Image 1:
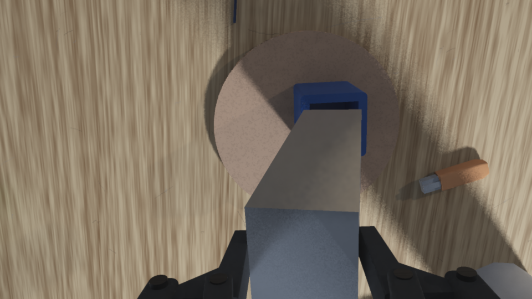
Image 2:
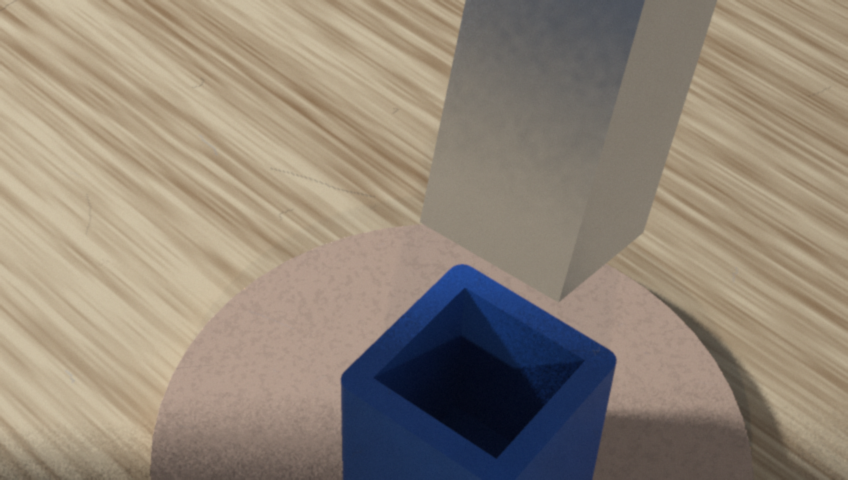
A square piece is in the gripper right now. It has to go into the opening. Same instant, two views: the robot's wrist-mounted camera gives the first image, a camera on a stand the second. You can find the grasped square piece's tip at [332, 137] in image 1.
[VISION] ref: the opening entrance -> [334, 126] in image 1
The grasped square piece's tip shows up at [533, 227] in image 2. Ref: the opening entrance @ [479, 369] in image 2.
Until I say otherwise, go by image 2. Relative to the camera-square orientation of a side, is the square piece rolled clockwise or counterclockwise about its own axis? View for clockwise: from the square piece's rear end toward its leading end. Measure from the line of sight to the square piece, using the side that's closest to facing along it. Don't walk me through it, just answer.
Clockwise
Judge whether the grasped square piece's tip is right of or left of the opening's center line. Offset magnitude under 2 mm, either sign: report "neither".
Right
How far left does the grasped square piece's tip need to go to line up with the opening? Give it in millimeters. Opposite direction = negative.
8
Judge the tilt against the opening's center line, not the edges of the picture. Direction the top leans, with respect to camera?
Away from the camera.
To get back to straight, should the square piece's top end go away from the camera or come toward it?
Toward
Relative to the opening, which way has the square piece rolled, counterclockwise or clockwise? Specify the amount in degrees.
0°
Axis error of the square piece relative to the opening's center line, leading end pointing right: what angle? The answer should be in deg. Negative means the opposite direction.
-7
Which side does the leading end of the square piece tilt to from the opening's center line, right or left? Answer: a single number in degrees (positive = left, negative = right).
7
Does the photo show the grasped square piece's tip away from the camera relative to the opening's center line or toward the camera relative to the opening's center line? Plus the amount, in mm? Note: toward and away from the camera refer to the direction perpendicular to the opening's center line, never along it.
Away, 5 mm
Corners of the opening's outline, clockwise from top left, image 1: [309, 103], [358, 101], [357, 148], [310, 150]
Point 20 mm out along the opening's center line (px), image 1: [339, 133]
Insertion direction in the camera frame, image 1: [-0.03, -0.29, 0.96]
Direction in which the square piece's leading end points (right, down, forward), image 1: [0.21, -0.31, 0.93]
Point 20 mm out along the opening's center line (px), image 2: [485, 311]
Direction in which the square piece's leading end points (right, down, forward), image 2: [-0.17, 0.79, 0.59]
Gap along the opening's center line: 42 mm
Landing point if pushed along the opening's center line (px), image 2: [517, 355]
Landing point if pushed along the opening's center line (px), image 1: [321, 121]
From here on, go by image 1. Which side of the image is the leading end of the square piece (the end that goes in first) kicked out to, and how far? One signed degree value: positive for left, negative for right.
-14°
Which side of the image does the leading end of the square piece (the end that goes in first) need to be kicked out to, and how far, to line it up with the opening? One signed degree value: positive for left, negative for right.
14°
